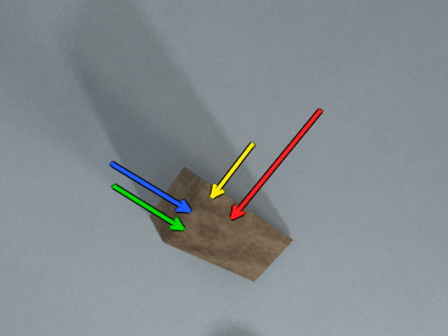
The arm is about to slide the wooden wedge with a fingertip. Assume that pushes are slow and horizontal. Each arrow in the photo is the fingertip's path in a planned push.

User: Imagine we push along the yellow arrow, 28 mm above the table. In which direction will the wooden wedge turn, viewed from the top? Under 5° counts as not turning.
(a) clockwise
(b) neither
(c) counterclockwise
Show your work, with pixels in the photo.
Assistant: The push goes from (252, 144) to (212, 195).
In the photo, it goes mostly down.
The center of mass is at (213, 225). Projected to the push's height, it's at (226, 237).
The push's line passes left of the center of mass.
Pushing down, left of the center of mass, turns it counterclockwise.
Answer: c
